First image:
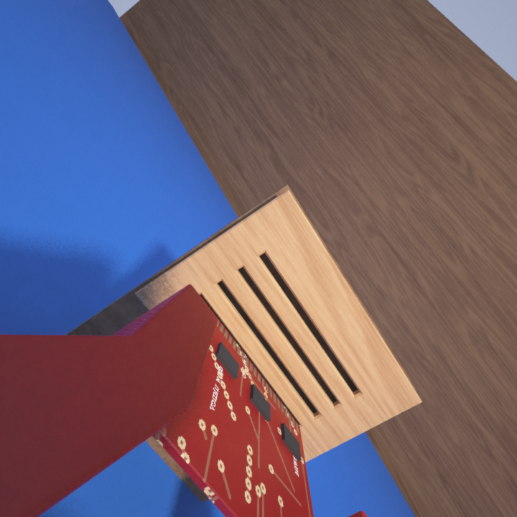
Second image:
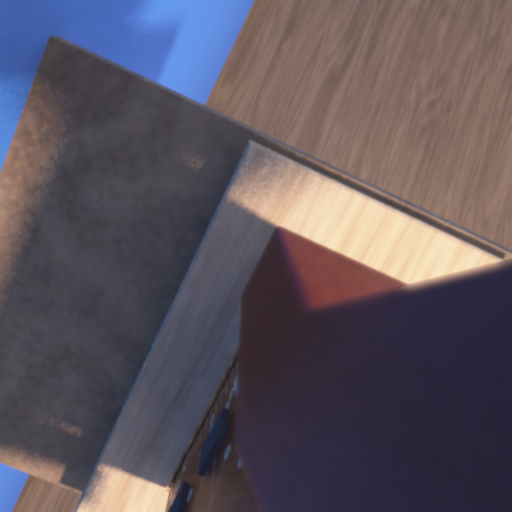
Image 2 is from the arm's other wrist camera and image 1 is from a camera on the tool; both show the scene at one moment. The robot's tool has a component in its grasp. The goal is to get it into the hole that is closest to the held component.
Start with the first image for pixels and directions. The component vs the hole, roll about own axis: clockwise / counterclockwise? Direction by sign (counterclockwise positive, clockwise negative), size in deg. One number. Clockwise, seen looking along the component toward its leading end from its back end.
0
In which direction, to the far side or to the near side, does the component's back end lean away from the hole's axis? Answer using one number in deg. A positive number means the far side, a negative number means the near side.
0
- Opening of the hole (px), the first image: (250, 365)
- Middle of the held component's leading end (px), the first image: (250, 365)
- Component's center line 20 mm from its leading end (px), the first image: (247, 418)
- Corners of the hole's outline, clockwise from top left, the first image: (195, 298), (201, 295), (299, 425), (294, 428)
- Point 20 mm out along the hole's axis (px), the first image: (247, 418)
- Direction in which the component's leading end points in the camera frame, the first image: [0.01, -0.24, 0.97]
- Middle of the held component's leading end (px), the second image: (234, 374)
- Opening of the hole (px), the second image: (234, 374)
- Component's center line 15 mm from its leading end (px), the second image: (230, 439)
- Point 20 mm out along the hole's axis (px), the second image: (228, 466)
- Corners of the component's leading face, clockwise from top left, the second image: (298, 242), (307, 247), (179, 490), (170, 487)
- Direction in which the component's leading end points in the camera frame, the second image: [0.01, -0.24, 0.97]
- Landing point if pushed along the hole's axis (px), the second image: (234, 374)
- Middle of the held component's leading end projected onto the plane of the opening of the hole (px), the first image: (250, 365)
